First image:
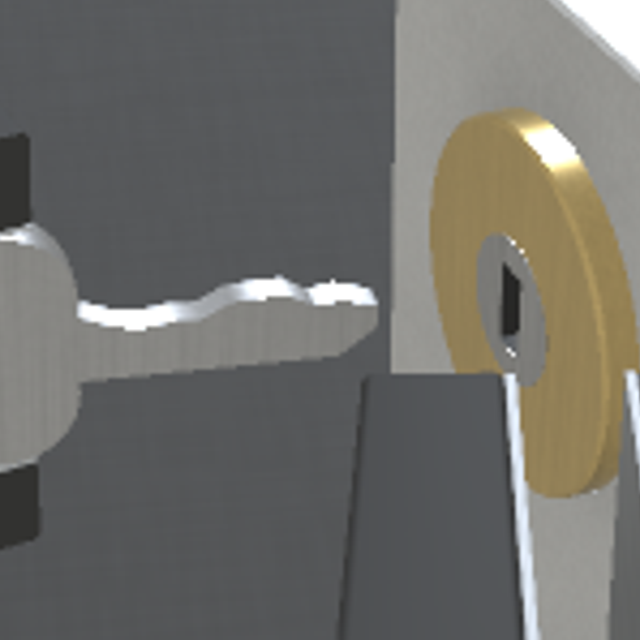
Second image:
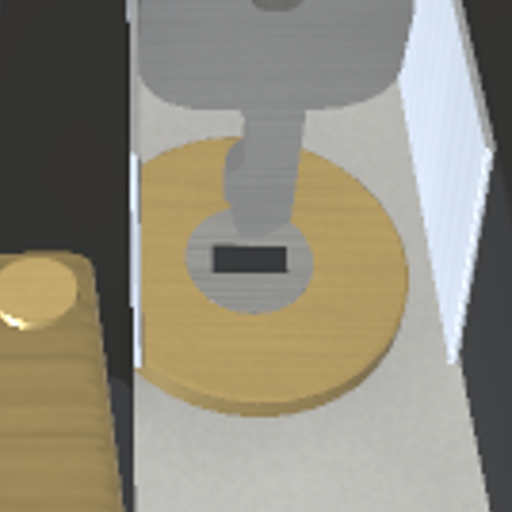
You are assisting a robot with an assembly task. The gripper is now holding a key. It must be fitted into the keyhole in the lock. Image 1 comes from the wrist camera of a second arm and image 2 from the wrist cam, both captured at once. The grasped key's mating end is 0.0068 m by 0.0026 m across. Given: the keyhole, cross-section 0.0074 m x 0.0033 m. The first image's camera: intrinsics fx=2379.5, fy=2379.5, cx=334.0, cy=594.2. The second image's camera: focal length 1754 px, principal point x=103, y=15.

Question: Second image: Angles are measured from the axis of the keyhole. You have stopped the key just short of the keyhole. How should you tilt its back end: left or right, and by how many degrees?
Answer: Right, 2°
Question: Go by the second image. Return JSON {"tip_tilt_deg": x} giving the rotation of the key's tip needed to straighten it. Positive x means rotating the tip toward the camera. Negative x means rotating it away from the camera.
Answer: {"tip_tilt_deg": 9}
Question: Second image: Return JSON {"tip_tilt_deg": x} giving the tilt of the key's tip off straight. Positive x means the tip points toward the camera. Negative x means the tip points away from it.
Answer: {"tip_tilt_deg": -9}
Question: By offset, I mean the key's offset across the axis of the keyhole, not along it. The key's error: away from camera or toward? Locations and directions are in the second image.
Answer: Toward the camera.
